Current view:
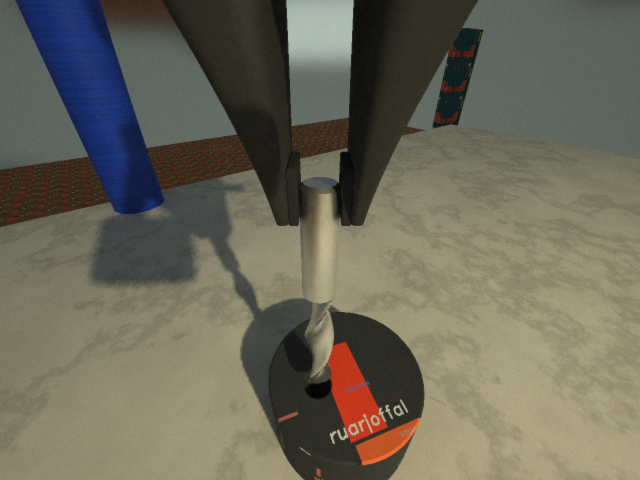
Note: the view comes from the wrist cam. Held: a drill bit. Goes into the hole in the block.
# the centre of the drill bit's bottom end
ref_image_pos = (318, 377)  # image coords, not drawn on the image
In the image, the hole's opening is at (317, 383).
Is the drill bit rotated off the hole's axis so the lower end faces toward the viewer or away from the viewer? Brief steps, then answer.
Lower end at (318, 377)
50 mm back along its center line: (319, 281)
If it were straight, that would be at (318, 286)
The difference has a component of 5.8 px away from the viewer
At about 2.27 px/mm, that's 5.8 / 2.27 = 2.6 mm
Its tail end leans asin(2.6 / 50) = 3° that way, so its lower end points toward the viewer
Final answer: Toward
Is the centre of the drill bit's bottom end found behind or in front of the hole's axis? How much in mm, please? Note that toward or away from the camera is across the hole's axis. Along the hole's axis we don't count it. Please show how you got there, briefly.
Lower end at (318, 377), hole at (317, 383)
Gap along the axis ≈ 7.8 mm
Pushed straight in, it lands at (318, 387)
Its miss has a component of 3.7 px toward the viewer
Scale that way ≈ 2.38 px/mm
Offset = 3.7 / 2.38 = 1.6 mm
Final answer: In front, 1.6 mm
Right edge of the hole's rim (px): (331, 383)
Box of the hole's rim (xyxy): [304, 370, 331, 398]
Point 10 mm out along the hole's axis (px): (317, 370)
